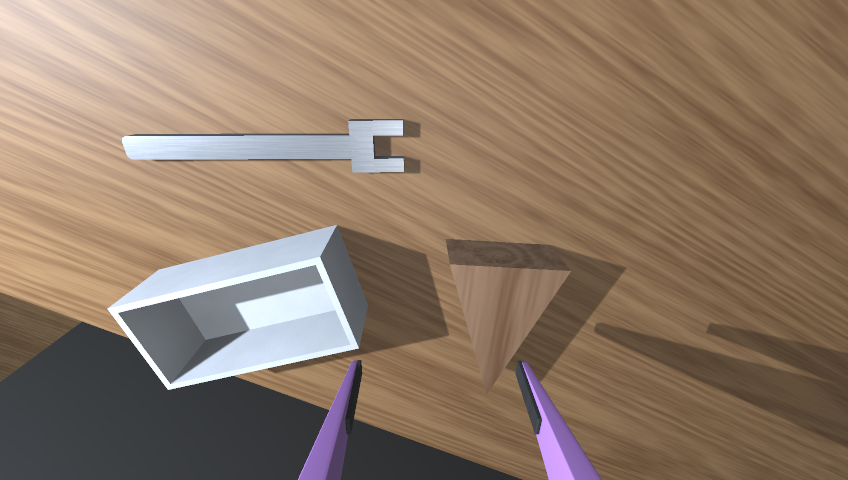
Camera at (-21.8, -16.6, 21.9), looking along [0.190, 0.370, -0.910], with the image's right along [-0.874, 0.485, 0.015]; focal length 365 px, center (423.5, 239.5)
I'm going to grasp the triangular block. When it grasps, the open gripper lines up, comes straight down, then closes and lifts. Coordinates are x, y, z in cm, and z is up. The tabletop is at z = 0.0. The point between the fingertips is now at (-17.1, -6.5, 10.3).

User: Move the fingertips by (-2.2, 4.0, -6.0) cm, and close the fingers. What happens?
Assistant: The fingers miss it, and close on air.

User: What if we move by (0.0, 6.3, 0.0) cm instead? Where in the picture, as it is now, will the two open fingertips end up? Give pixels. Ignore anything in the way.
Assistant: (434, 453) and (567, 453)

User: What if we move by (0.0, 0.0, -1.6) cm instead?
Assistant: (366, 340) and (507, 340)

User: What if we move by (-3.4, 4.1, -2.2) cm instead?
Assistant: (472, 362) and (601, 363)

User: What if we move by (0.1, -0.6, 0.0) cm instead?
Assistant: (352, 357) and (508, 358)

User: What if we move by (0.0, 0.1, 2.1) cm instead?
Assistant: (354, 410) and (531, 410)

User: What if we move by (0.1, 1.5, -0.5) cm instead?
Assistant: (379, 380) and (523, 380)

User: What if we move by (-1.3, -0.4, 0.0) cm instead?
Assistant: (383, 347) and (541, 347)
